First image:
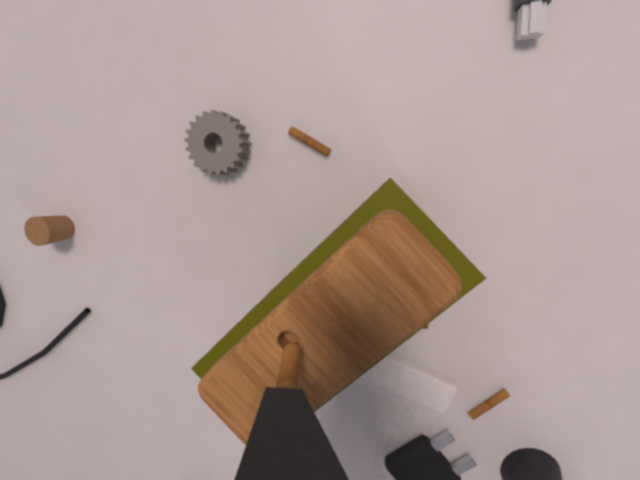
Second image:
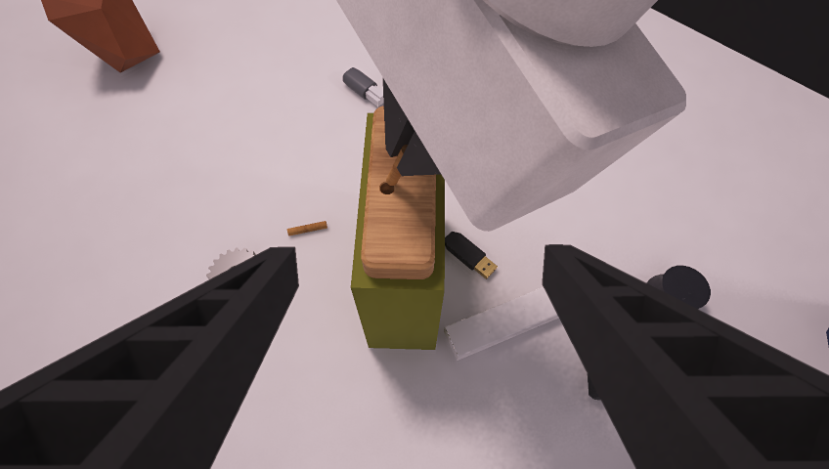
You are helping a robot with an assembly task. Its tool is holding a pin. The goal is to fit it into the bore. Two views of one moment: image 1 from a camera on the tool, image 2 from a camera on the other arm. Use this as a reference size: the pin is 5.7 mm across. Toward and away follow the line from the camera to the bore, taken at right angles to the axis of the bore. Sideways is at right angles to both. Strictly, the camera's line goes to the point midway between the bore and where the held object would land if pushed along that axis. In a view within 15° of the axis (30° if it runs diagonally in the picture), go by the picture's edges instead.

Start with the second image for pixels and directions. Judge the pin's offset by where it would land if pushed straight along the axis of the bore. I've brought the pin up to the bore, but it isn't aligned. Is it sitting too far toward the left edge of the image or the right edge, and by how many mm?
The right edge, 2.4 mm
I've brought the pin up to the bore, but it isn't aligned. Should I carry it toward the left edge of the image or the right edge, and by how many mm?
The left edge, 2.4 mm
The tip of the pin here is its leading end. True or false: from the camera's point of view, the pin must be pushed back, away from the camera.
False
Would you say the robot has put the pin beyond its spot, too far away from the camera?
Yes
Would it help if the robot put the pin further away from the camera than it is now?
No
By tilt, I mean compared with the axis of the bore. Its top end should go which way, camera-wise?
Away from the camera.
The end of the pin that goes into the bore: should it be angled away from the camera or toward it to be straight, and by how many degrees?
Toward the camera, 7°
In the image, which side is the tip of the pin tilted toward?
Left
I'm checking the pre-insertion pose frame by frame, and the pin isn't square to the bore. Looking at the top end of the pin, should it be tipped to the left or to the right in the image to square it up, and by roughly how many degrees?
To the left, about 16°
